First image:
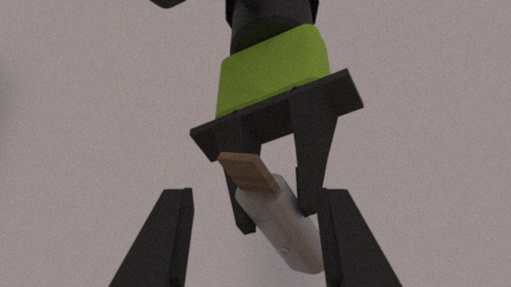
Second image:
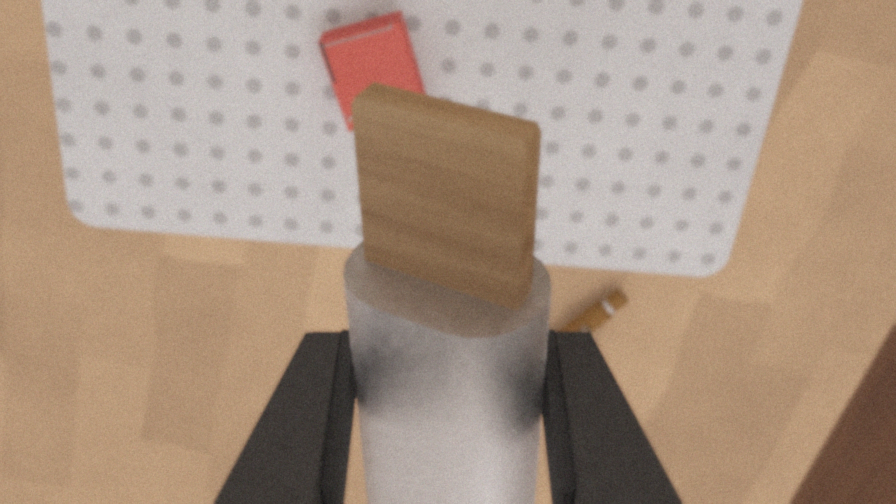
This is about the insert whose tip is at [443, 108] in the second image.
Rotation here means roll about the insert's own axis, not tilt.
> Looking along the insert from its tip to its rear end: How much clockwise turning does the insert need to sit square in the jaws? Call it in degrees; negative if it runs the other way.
-27.9

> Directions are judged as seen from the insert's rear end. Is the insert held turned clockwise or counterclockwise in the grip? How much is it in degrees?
counterclockwise, 27.9 degrees

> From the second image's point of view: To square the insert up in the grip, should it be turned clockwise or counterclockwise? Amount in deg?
counterclockwise, 27.9 degrees

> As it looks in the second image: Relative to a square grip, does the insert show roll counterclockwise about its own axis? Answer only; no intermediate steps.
no
